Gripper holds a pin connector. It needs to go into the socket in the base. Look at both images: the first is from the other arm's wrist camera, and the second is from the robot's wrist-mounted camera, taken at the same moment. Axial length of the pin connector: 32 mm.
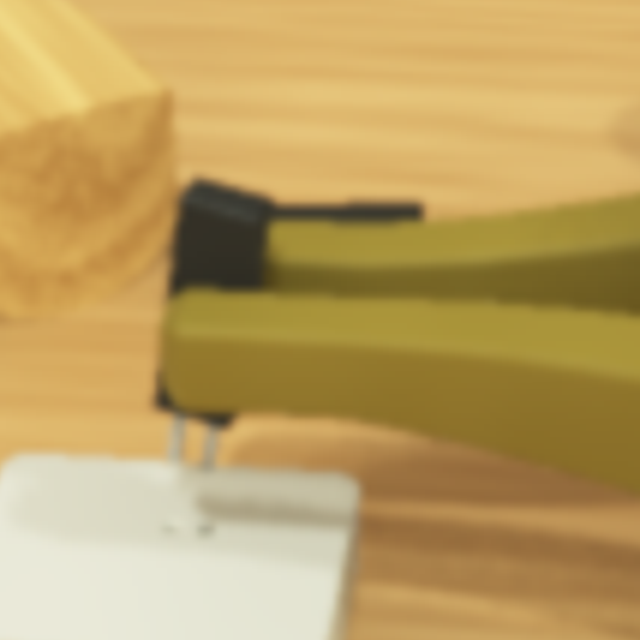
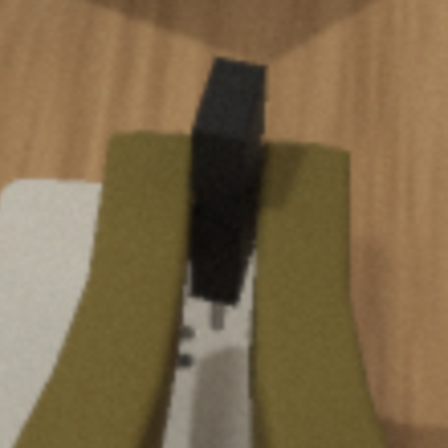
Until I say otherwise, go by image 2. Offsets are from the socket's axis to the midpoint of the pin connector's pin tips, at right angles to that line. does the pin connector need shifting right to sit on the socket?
no
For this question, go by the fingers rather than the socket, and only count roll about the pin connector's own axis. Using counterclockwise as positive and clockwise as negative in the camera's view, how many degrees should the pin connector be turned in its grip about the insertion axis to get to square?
+10°
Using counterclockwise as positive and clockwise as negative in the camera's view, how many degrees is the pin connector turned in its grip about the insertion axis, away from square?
-10°
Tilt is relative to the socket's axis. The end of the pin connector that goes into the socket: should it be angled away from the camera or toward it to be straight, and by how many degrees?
Toward the camera, 9°
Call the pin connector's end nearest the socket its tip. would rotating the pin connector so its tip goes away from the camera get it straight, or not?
no
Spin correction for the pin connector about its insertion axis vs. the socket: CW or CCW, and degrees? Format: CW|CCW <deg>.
CCW 10
